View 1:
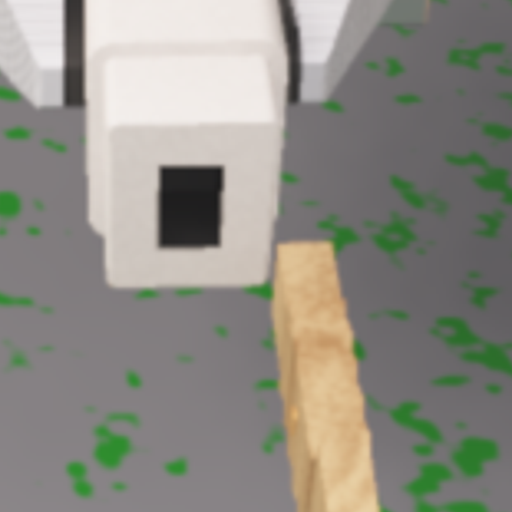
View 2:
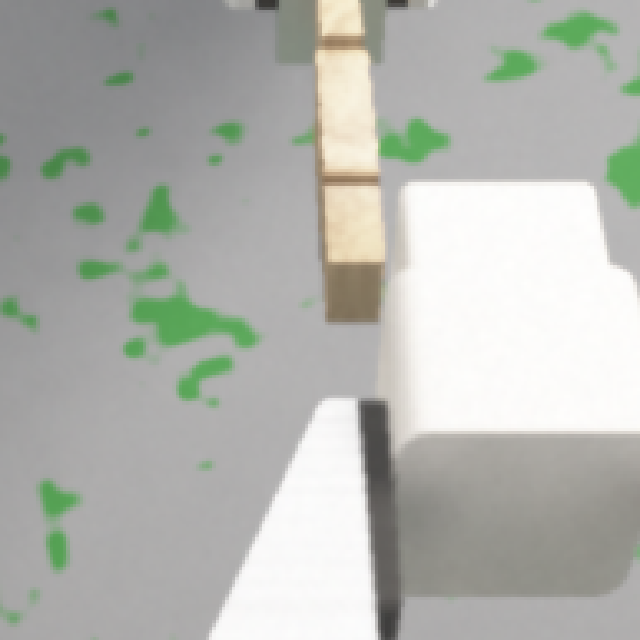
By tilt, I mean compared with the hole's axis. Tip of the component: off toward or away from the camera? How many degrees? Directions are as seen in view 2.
Toward, 3°
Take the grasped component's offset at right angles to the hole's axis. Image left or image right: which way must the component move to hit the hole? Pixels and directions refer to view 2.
Image right
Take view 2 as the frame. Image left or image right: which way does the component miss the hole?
Image left
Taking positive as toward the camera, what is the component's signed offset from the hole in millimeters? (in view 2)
-4.6 mm
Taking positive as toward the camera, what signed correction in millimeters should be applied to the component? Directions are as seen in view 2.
+4.6 mm
